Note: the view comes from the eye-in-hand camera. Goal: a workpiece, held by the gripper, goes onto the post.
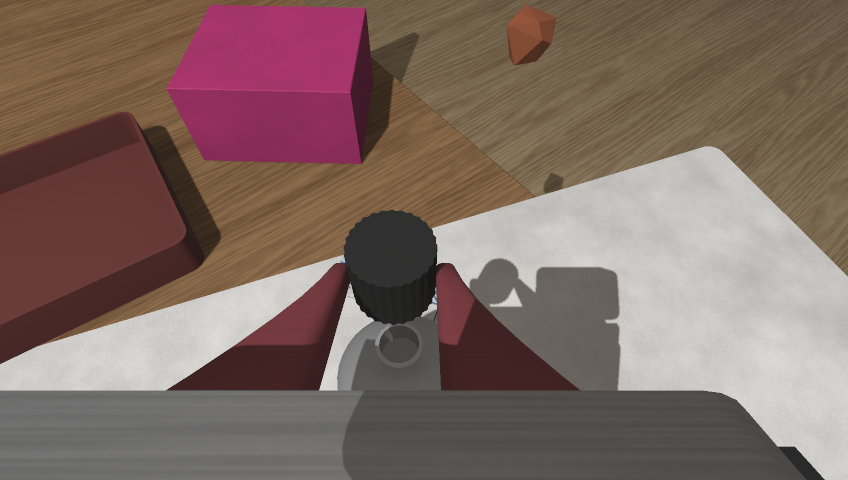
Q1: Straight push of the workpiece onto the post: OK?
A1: No. Shift the workpiece 4.5 mm away from the camera. Then push it straight on.
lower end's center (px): (394, 287)
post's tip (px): (399, 343)
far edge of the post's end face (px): (396, 321)
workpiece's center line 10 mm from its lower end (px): (392, 266)
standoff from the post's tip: 47.4 mm
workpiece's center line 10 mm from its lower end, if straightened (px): (392, 266)
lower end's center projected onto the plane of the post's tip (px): (401, 356)
